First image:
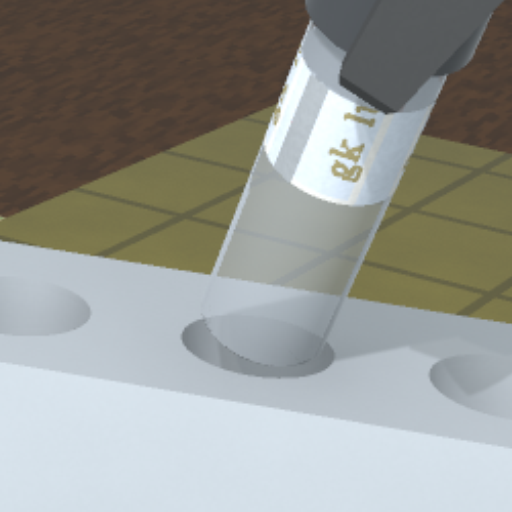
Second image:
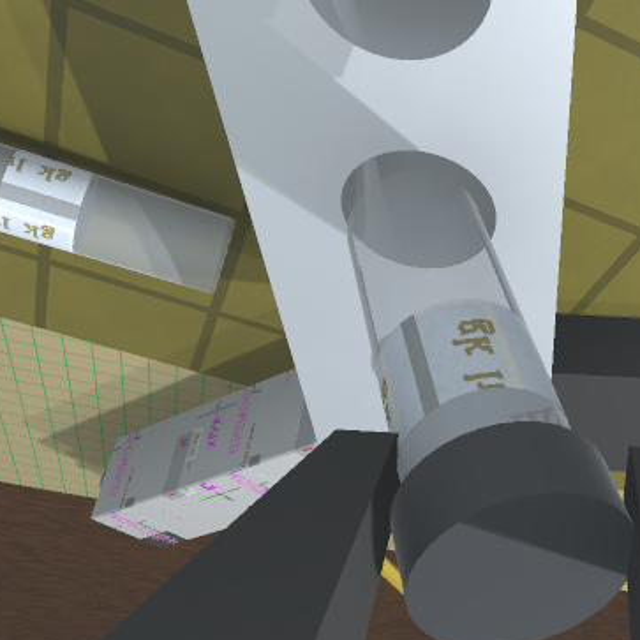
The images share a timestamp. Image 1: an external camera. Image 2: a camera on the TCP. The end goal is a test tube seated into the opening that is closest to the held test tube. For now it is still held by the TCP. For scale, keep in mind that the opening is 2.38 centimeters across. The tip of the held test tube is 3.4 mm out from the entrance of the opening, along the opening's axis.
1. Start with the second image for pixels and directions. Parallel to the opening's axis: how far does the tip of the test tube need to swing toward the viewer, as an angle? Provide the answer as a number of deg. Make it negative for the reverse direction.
15
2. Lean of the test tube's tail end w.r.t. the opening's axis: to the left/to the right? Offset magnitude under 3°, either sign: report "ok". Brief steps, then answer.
Tip at [413, 228]
50 mm back along its center line: [486, 456]
If it were straight, that would be at [360, 518]
The difference has a component of 108.6 px to the right
At about 8.62 px/mm, that's 108.6 / 8.62 = 12.6 mm
Its tail end leans asin(12.6 / 50) = 15° that way, so its tip points to the left
So: right
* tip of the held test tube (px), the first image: [261, 324]
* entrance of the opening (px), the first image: [258, 345]
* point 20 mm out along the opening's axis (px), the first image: [276, 223]
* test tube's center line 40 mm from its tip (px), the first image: [347, 121]
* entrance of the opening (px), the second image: [419, 213]
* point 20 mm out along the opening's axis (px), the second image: [401, 311]
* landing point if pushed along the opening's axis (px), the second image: [416, 212]
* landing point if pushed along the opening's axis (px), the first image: [258, 344]
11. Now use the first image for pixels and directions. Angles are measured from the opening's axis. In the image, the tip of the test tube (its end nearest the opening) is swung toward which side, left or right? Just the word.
left
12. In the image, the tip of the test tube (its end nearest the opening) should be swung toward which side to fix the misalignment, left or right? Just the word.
right
